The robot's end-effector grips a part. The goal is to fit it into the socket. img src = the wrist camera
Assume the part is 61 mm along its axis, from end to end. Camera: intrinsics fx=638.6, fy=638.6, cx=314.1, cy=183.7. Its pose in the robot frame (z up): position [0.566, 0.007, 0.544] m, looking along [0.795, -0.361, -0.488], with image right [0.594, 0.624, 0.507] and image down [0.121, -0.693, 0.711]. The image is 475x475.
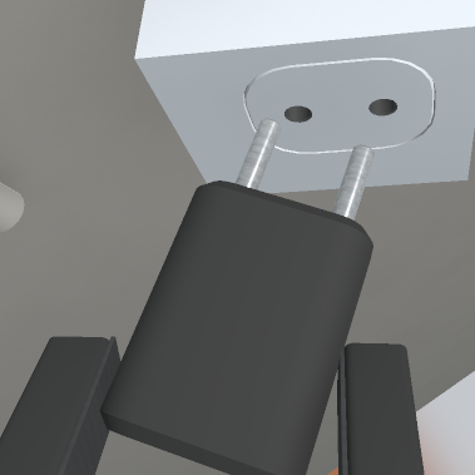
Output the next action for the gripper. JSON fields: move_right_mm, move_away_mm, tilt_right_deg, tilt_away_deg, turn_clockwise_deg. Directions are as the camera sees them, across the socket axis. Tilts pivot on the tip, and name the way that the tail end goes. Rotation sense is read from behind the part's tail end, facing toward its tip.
{"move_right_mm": 4.7, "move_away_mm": 12.3, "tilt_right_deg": 18, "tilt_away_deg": -5, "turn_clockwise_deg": -9}
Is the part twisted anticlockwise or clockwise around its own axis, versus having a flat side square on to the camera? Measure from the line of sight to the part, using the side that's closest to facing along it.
Anticlockwise
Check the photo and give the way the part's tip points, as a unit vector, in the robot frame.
[0.39, 0.66, -0.65]
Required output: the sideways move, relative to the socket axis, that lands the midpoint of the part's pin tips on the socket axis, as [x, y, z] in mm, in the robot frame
[12.1, -4.8, 1.7]
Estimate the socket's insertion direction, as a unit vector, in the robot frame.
[0.29, 0.43, -0.86]
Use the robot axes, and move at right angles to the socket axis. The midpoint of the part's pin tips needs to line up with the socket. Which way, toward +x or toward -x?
+x
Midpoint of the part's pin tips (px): (317, 136)
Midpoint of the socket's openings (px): (340, 110)
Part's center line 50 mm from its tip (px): (224, 391)
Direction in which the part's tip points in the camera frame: [0.31, -0.87, 0.39]
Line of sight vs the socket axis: 54°
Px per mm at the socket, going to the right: 4.5
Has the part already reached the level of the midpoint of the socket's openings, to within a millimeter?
No
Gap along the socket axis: 15.0 mm
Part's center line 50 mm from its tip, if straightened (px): (317, 403)
